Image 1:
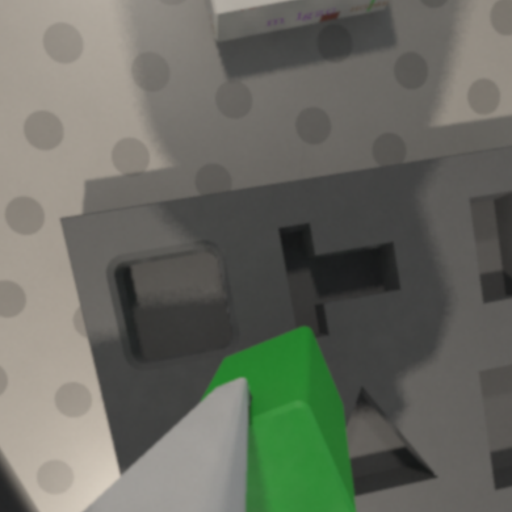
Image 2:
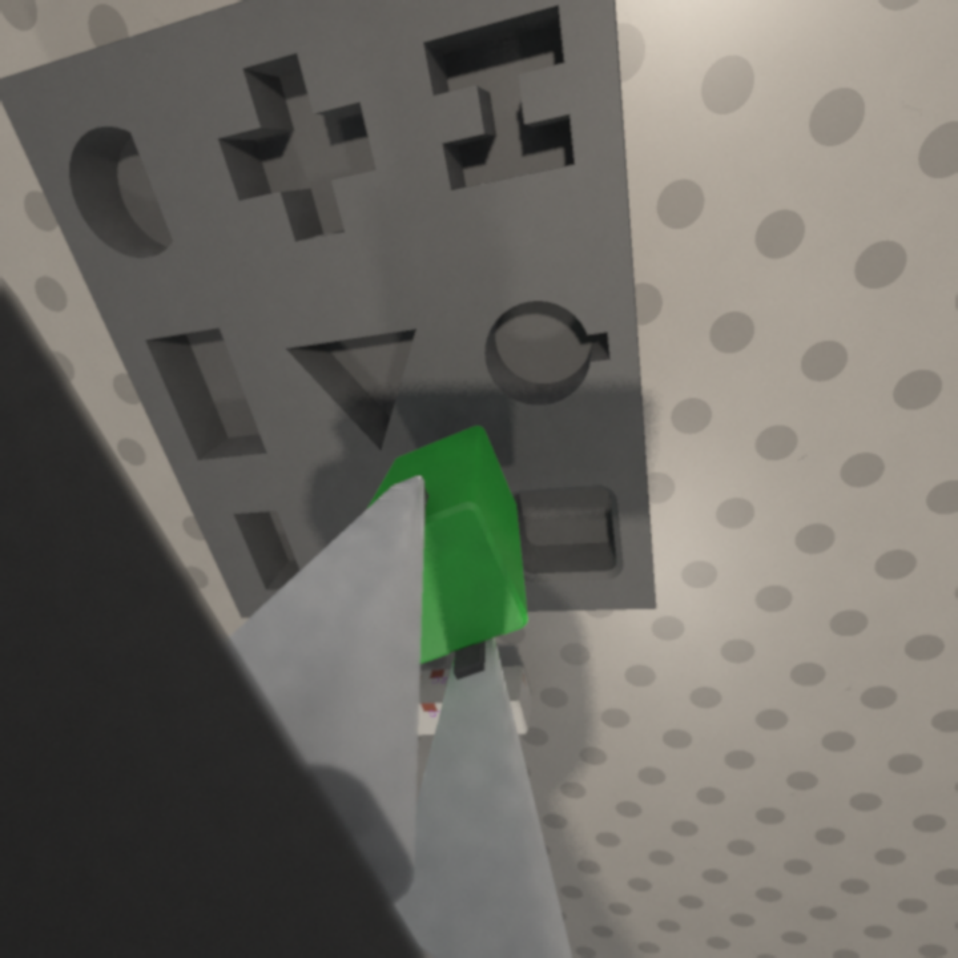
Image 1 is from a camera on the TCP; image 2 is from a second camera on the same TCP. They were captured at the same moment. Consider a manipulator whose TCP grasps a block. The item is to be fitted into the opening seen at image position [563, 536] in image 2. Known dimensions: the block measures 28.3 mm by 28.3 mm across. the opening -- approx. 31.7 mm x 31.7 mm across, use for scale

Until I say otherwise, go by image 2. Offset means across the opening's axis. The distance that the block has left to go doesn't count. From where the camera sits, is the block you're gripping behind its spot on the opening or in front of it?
In front

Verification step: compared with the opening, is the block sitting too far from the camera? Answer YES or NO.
NO

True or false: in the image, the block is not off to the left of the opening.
False

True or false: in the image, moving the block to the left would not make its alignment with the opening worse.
False

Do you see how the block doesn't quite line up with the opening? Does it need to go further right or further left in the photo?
It needs to go further right.

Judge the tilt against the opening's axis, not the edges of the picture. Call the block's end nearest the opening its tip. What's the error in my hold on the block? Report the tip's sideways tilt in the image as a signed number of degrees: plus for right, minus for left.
-6.9°

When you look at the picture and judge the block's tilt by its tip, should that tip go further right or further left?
The tip should go further right.

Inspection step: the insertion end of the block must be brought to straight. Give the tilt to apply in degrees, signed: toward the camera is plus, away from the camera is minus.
12.4°

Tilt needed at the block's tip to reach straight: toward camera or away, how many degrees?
Toward, 12.4°

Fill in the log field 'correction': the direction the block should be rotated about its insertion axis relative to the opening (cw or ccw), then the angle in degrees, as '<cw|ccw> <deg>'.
cw 12.9

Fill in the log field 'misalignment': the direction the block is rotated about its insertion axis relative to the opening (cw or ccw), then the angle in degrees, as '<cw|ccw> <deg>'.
ccw 12.9

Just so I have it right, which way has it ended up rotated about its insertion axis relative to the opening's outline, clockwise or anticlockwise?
Anticlockwise
